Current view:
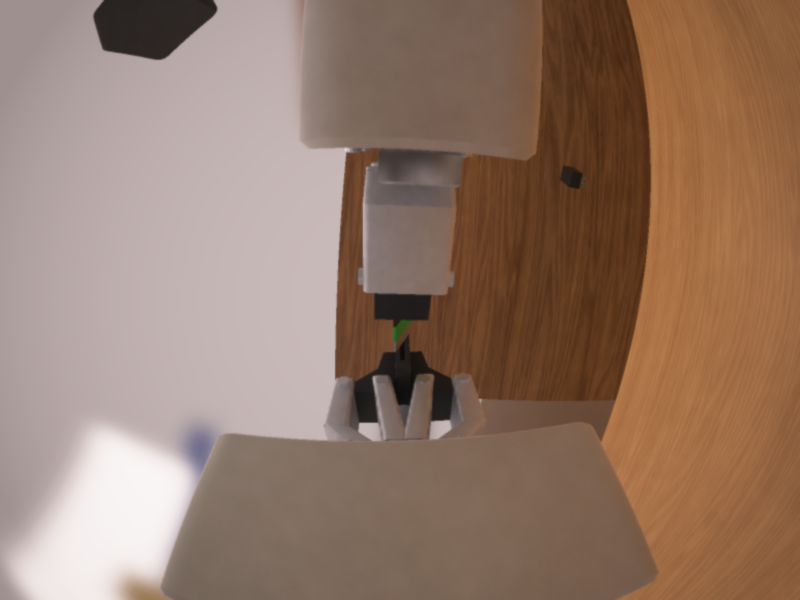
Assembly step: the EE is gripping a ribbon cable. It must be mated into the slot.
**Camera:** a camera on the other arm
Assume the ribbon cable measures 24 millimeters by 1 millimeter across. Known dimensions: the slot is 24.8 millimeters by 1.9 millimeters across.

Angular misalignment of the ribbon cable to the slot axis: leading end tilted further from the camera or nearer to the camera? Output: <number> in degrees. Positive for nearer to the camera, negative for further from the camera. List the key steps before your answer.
Leading end at (405, 337)
10 mm back along its center line: (404, 314)
If it were straight, that would be at (404, 315)
The difference has a component of 1.3 px further from the camera
At about 1.27 px/mm, that's 1.3 / 1.27 = 1.0 mm
Its tail end leans asin(1.0 / 10) = 6° that way, so its leading end points nearer to the camera
So: +6
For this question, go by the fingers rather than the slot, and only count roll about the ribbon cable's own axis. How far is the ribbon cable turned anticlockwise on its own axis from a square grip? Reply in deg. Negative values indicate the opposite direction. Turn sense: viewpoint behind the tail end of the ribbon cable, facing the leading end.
-20
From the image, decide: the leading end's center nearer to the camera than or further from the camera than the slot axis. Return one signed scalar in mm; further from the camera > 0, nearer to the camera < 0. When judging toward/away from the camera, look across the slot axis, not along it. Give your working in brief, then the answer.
Leading end at (405, 337), slot at (402, 341)
Gap along the axis ≈ 3.1 mm
Pushed straight in, it lands at (405, 343)
Its miss has a component of 2.0 px nearer to the camera
Scale that way ≈ 1.37 px/mm
Offset = 2.0 / 1.37 = 1.5 mm
So: -1.5
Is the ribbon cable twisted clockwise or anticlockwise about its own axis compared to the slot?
clockwise
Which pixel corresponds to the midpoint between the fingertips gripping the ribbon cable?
(400, 298)
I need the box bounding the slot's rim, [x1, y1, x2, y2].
[399, 325, 405, 359]
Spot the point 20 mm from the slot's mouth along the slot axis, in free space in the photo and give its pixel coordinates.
(400, 298)
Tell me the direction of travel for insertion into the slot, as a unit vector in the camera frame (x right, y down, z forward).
[0.03, 0.89, 0.45]
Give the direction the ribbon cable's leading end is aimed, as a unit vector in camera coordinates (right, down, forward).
[0.03, 0.93, 0.36]
